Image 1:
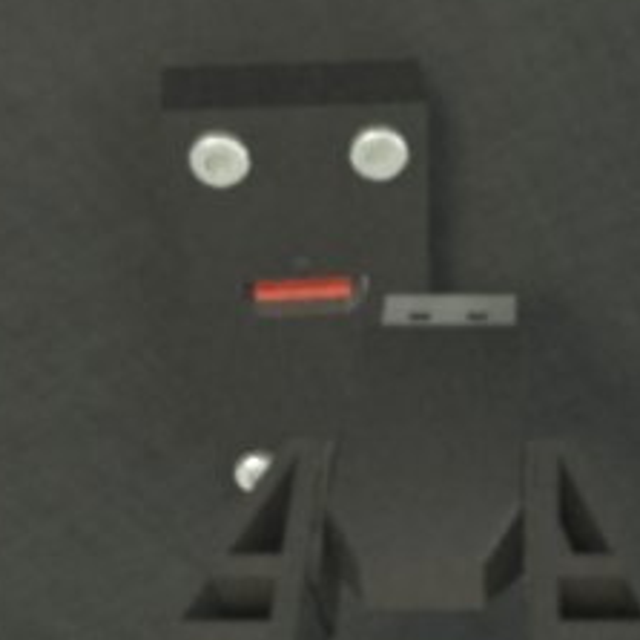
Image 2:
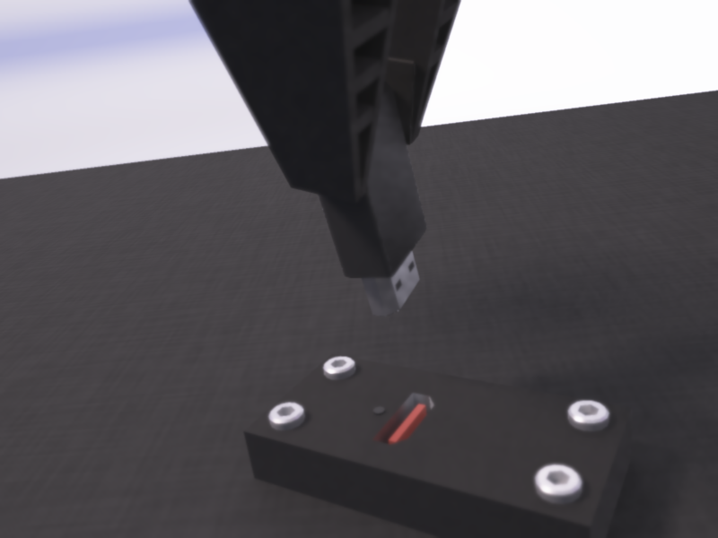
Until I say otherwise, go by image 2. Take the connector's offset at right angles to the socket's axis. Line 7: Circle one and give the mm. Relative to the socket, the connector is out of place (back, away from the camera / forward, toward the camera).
Back, away from the camera, 17.8 mm

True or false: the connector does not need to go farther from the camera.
True

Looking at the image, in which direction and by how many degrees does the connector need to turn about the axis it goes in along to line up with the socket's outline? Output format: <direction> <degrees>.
clockwise 3

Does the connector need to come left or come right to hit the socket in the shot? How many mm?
Left, 1.3 mm

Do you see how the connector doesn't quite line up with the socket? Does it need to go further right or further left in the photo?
It needs to go further left.

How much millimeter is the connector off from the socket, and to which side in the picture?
1.3 mm to the right

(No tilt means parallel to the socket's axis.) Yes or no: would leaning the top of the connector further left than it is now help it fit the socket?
no

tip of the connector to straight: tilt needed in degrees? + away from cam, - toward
-8°

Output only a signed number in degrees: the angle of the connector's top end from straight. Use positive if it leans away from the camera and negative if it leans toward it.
-8
